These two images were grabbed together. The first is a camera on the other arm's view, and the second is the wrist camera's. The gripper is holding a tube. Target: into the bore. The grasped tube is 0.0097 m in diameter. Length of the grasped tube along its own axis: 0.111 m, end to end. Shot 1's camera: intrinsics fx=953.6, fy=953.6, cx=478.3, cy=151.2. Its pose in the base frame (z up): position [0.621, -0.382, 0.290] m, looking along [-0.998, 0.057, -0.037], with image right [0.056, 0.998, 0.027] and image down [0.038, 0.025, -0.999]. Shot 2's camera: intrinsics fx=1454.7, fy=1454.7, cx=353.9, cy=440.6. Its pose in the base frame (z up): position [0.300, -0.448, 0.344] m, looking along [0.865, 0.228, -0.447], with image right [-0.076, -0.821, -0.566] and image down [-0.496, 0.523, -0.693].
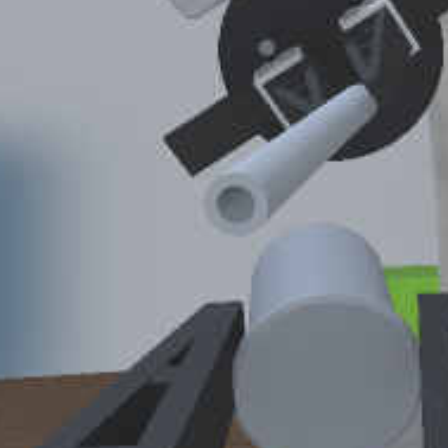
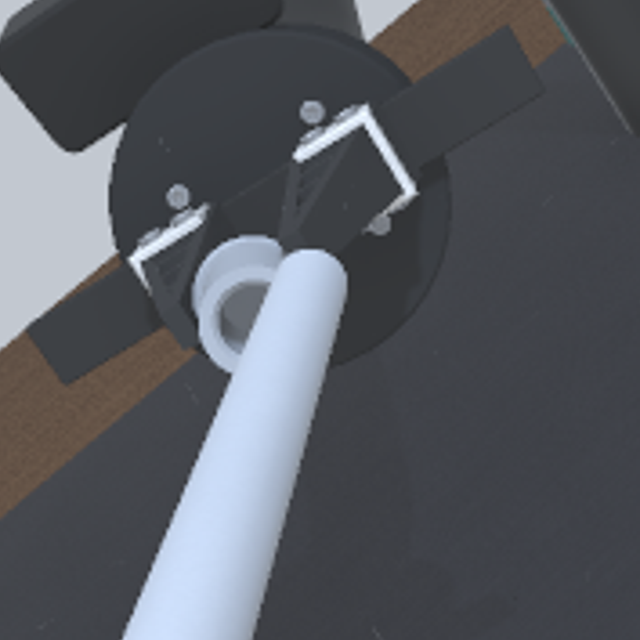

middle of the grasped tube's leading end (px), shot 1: (236, 204)
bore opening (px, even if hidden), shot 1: (318, 285)
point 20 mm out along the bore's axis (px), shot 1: (312, 232)
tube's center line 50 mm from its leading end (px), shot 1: (308, 144)
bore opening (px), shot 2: (255, 322)
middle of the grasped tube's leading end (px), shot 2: (311, 284)
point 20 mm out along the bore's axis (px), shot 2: (256, 347)
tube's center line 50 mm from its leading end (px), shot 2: (253, 449)
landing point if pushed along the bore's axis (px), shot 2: (303, 261)
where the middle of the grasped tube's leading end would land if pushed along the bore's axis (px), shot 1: (228, 263)
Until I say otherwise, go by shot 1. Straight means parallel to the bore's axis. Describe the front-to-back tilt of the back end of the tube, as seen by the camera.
Leaning away from the camera
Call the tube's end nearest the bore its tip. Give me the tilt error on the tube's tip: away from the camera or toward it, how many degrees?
Toward the camera, 4°
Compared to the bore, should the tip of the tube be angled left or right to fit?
Right.
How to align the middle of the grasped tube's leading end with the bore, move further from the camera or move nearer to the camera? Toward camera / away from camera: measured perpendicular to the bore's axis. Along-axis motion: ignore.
further
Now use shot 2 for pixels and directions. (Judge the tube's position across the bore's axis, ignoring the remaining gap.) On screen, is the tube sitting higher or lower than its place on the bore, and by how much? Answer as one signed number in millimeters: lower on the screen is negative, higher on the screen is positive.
+9.1 mm
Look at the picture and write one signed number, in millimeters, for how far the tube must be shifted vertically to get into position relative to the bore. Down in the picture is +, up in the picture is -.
+9.1 mm
